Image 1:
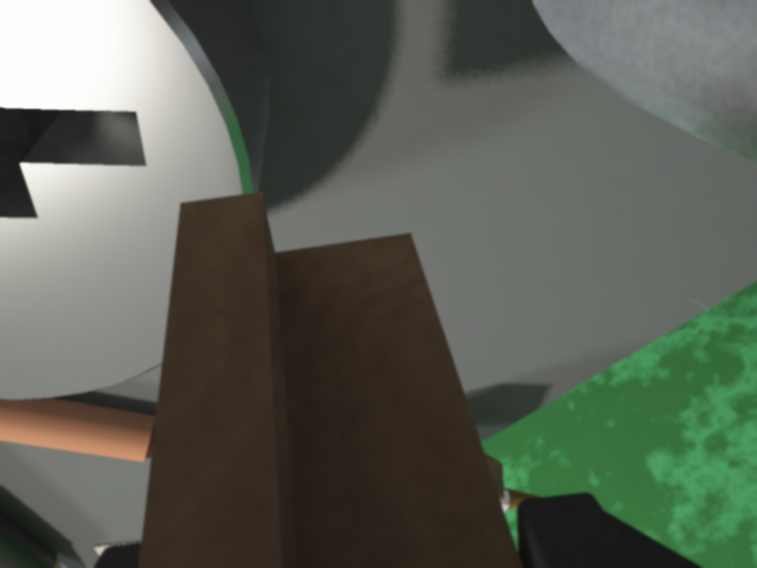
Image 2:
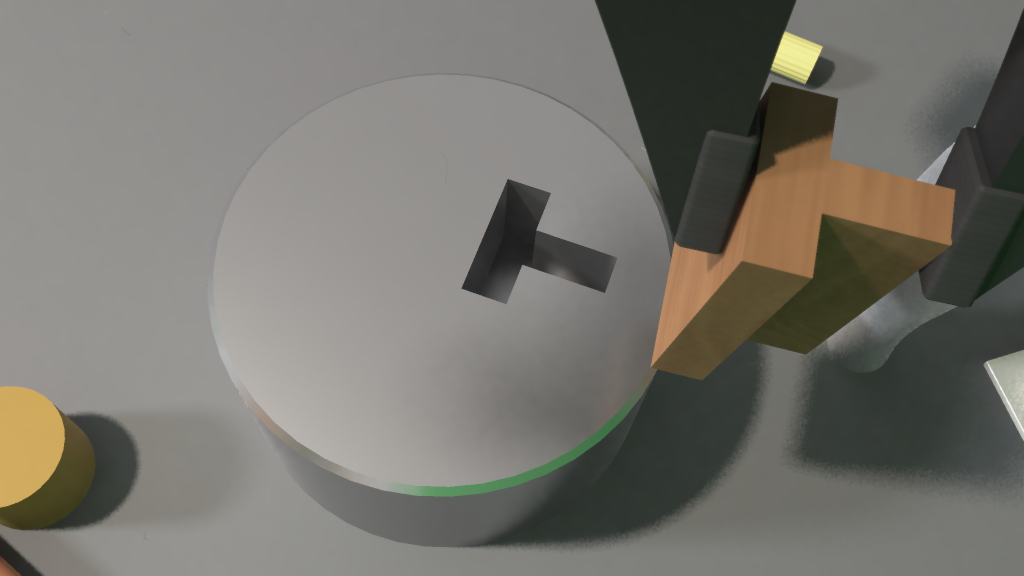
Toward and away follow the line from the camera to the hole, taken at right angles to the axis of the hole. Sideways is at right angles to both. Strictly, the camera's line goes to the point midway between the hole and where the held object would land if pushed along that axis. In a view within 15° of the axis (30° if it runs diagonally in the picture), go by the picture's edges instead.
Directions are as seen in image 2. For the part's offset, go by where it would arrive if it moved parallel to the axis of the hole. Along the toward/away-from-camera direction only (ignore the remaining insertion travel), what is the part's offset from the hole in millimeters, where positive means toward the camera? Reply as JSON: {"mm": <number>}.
{"mm": 9}
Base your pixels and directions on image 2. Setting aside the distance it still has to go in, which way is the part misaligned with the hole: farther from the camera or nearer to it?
Nearer
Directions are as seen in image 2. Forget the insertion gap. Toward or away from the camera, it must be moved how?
Away from the camera
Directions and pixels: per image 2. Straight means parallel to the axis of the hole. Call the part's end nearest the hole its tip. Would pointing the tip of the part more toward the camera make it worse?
No
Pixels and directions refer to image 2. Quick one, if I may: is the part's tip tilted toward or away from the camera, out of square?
Away
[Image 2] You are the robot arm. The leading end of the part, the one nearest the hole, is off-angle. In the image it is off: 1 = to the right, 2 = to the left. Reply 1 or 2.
2
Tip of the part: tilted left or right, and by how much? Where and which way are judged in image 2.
Left by 5°
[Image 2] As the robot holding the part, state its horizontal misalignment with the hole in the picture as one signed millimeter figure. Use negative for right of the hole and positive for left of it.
-38 mm
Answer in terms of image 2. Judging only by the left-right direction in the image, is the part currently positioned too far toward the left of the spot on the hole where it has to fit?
No
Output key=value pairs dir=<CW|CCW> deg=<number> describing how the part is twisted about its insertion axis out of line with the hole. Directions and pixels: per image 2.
dir=CCW deg=7
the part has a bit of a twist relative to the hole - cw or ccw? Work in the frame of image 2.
ccw
